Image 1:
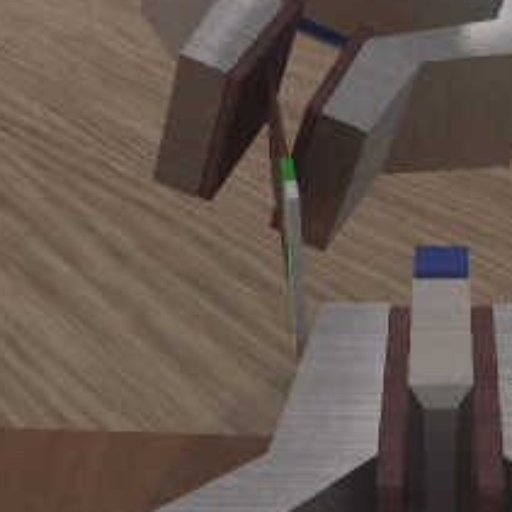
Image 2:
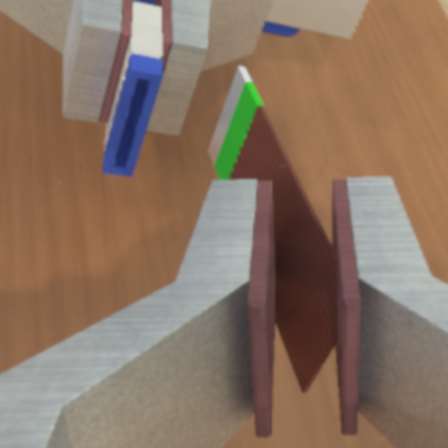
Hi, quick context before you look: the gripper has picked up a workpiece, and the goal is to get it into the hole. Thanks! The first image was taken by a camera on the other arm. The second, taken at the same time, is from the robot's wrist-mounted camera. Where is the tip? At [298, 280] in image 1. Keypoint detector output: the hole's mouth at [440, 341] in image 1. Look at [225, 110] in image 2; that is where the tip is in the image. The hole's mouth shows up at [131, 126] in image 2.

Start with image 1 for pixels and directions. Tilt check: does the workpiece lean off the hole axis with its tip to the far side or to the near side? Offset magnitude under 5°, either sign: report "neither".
neither
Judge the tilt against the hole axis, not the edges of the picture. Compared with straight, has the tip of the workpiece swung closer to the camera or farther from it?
closer
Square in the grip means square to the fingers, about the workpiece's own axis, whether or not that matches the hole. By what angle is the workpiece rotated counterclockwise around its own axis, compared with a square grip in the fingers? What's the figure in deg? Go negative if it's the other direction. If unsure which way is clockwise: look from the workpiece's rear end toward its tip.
-22
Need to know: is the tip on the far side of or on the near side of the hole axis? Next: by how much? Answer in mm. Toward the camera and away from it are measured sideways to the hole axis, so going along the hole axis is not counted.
Near side, 5.3 mm
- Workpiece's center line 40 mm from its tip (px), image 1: [272, 131]
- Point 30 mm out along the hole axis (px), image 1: [441, 208]
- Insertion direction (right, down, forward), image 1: [-0.01, 0.43, -0.90]
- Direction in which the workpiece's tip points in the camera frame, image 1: [0.20, 0.41, -0.89]
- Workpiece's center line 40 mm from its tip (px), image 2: [309, 304]
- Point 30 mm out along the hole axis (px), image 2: [125, 264]
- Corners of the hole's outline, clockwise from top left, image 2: [137, 79], [150, 81], [125, 169], [113, 167]
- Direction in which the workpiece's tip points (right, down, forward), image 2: [-0.36, -0.60, 0.71]
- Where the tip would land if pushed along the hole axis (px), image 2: [225, 108]
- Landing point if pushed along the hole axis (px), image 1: [297, 282]
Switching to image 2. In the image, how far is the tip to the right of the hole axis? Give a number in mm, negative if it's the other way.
16.3
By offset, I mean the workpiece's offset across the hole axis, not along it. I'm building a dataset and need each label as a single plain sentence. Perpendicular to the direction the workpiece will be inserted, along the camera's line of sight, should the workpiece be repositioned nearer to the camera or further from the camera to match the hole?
It should be repositioned further from the camera.
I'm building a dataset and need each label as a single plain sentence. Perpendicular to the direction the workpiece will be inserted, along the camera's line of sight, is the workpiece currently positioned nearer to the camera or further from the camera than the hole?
It is positioned nearer to the camera.
